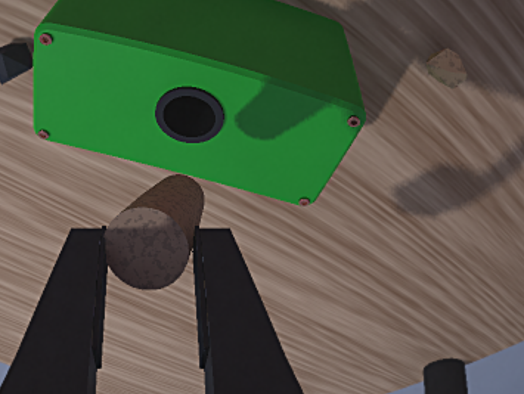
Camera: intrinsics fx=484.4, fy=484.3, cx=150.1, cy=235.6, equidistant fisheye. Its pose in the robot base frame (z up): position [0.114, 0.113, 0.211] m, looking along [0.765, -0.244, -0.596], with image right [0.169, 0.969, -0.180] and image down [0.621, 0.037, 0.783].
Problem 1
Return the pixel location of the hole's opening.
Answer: (189, 117)
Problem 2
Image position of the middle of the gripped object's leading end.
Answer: (179, 199)
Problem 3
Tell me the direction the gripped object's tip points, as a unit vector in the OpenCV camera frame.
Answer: [0.22, -0.32, 0.92]
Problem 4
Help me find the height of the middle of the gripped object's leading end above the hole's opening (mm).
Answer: 40 mm
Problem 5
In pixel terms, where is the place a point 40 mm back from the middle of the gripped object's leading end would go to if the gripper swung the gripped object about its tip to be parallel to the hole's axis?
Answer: (156, 312)
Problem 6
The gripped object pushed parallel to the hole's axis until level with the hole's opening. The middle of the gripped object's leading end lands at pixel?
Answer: (194, 118)
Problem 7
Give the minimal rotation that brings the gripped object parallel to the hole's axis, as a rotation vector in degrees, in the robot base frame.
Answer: [1, 33, 0]
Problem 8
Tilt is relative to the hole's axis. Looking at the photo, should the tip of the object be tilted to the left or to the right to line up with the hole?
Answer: To the left.
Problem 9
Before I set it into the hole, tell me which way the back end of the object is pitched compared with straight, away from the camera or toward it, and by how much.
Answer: Toward the camera by 33°
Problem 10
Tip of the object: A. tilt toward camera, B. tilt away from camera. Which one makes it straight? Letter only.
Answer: A
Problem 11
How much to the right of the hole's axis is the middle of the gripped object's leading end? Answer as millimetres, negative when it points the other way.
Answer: 2
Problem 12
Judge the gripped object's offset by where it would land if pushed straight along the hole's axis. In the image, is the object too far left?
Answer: No
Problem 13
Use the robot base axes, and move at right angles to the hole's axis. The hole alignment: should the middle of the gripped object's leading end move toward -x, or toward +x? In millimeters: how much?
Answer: -x, 1 mm
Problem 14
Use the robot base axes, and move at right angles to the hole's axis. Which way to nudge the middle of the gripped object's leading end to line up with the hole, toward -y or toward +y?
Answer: -y
